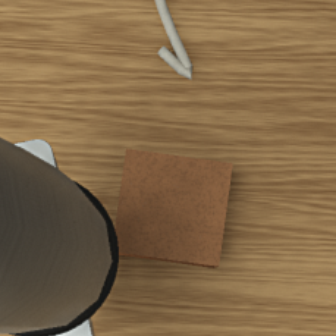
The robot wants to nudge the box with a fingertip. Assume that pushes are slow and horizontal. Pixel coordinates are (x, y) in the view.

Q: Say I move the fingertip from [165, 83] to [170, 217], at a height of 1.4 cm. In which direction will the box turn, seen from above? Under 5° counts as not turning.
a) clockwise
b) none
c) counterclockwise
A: b
